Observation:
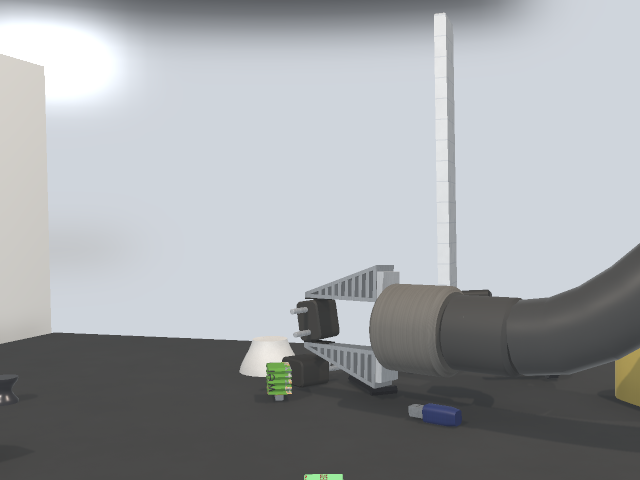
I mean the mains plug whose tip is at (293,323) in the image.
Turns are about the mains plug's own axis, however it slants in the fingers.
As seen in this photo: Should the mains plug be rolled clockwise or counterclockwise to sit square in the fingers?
Clockwise
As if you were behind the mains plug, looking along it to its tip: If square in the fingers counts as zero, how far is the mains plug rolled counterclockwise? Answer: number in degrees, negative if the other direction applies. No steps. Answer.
-9
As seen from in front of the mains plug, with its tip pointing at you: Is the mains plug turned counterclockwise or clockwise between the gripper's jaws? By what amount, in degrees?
9 degrees counterclockwise
